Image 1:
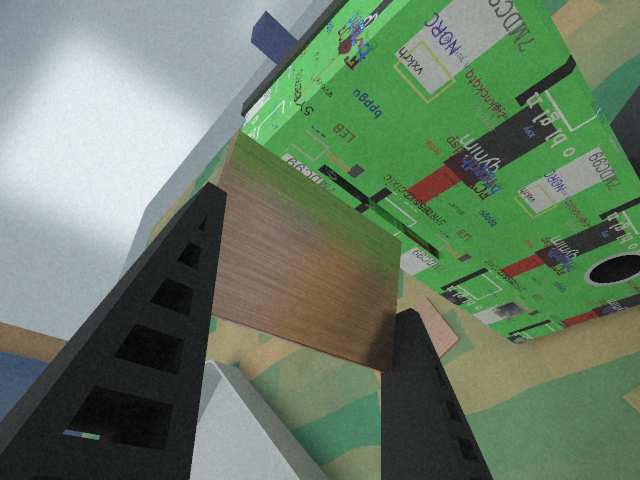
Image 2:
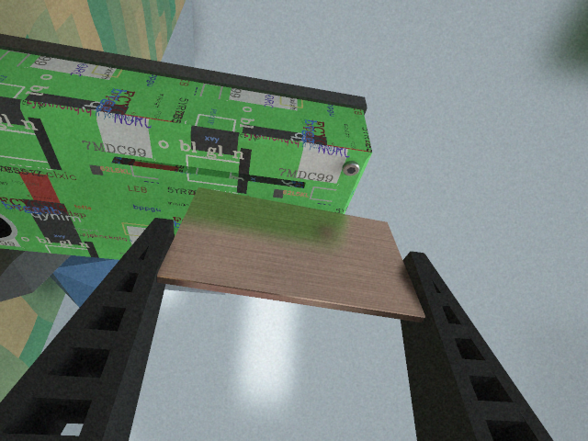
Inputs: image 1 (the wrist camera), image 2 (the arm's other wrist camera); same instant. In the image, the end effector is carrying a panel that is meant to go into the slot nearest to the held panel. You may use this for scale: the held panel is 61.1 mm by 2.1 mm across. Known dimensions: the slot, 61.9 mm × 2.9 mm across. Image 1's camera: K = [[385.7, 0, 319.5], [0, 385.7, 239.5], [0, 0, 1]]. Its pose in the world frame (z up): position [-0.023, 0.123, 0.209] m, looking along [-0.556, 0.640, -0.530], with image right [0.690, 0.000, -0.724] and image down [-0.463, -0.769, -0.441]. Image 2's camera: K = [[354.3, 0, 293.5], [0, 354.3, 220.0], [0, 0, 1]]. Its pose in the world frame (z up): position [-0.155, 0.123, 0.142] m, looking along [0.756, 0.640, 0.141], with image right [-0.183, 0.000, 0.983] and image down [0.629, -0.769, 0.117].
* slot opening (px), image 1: [390, 218]
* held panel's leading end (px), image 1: [331, 195]
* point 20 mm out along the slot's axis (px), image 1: [398, 269]
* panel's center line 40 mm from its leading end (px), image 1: [305, 346]
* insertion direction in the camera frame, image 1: [0.00, -0.77, 0.64]
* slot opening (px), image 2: [211, 172]
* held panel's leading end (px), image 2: [295, 207]
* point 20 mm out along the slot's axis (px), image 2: [201, 220]
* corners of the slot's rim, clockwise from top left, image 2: [109, 155], [305, 182], [304, 188], [111, 162]
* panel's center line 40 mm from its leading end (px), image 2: [296, 300]
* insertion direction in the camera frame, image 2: [0.00, -0.77, 0.64]
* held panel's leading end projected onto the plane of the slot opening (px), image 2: [295, 185]
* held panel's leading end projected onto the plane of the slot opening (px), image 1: [331, 171]

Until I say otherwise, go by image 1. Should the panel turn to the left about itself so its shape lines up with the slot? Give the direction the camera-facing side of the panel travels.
yes

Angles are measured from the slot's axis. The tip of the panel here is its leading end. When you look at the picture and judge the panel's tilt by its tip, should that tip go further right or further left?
The tip should go further left.

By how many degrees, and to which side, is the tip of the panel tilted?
11° to the right

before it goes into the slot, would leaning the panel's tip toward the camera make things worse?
yes

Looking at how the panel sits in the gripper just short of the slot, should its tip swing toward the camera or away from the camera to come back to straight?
Its tip should swing 13° away from the camera.

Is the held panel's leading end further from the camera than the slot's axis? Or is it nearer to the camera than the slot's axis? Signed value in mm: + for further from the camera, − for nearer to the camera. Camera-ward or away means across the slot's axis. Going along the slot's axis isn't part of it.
-22.5

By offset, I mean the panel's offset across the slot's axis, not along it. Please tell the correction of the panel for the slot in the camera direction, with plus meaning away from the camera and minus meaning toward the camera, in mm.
+22.5 mm

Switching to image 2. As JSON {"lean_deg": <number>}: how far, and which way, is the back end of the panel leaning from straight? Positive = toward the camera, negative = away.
{"lean_deg": 17}
